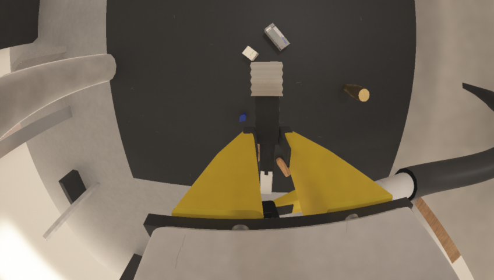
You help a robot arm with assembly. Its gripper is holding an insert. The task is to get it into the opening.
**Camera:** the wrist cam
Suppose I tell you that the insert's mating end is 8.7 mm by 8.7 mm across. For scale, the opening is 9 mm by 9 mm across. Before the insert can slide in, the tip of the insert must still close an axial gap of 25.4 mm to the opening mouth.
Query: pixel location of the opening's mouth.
(267, 216)
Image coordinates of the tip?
(266, 191)
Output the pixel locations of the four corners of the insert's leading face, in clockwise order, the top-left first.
(261, 188), (271, 188), (271, 194), (260, 193)
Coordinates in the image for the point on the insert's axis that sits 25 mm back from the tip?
(267, 163)
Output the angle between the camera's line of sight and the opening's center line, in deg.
45 degrees
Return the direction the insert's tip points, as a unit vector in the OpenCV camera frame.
[0.02, 0.95, 0.30]
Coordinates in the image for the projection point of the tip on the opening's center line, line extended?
(268, 193)
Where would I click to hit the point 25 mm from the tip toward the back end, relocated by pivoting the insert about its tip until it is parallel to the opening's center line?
(267, 164)
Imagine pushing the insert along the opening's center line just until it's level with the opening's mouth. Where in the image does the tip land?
(265, 213)
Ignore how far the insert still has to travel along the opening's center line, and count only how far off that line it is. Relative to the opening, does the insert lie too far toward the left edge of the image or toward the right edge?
It lies too far toward the left edge.
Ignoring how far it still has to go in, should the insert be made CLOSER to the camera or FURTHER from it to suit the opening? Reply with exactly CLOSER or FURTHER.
CLOSER
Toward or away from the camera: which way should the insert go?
Toward the camera
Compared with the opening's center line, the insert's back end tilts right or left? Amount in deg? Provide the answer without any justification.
0 degrees
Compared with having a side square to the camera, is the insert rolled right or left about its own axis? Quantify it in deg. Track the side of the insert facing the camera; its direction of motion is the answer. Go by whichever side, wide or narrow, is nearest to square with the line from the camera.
Unclear from this view: somewhere between 23 degrees left and 11 degrees right. A closer look or another angle would help.
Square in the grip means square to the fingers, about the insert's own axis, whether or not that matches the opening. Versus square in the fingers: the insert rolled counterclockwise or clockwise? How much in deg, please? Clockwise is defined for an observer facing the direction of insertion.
Hard to tell from this view: somewhere between 40 degrees clockwise and 6 degrees clockwise. I'd look again from closer, or from another side.
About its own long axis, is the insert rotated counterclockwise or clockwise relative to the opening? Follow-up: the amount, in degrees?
Unclear from this view: somewhere between 30 degrees clockwise and 5 degrees counterclockwise. A closer look or another angle would help.
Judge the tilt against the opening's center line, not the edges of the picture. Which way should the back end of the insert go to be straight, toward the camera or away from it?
Toward the camera, by 4°.
